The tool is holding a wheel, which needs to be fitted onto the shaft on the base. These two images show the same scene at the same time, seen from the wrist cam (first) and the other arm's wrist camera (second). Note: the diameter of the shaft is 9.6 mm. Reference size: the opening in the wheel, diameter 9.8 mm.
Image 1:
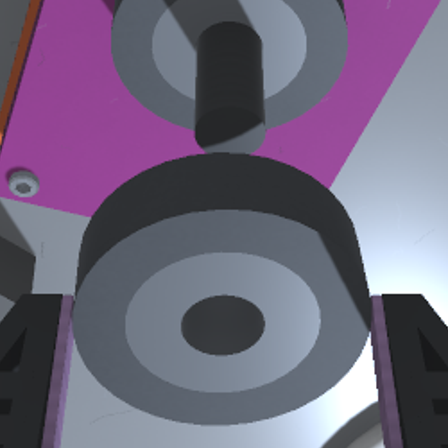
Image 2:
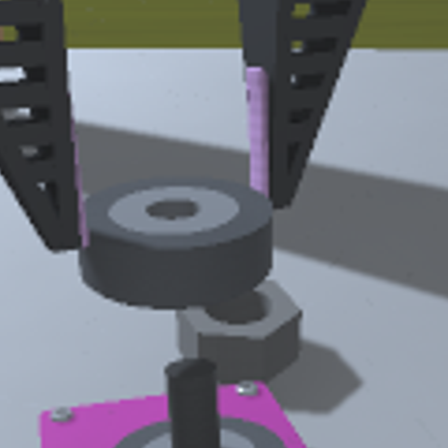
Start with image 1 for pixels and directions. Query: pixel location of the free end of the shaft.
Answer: x=229, y=133
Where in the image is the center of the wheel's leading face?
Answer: x=219, y=261
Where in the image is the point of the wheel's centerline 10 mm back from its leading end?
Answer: x=222, y=318
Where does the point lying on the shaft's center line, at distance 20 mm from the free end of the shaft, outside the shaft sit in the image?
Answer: x=230, y=247
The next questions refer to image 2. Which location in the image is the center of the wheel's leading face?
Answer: x=176, y=268
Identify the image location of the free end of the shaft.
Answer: x=190, y=368
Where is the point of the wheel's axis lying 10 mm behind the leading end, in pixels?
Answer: x=174, y=215
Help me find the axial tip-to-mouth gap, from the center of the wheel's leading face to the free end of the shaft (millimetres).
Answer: 17.6 mm
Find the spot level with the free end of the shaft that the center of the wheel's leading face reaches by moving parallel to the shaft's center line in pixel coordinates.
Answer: x=183, y=357
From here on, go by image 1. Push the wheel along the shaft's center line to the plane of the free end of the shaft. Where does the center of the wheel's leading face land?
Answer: x=219, y=162
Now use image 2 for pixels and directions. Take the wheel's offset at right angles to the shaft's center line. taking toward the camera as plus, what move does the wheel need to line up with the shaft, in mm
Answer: +5.4 mm
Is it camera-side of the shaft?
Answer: No.
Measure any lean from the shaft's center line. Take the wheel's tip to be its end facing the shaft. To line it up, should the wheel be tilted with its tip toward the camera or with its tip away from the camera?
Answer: Tilt it 8.1° with its tip toward the camera.
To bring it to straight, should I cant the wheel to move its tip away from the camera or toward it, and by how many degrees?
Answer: Tip toward the camera, 8.1°
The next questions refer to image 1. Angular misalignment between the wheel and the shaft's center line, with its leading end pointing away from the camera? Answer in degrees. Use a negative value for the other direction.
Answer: 7.9
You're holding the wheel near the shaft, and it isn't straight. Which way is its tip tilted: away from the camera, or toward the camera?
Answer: away
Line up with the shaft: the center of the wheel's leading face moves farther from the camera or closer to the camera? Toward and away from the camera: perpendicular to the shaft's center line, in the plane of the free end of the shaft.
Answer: closer
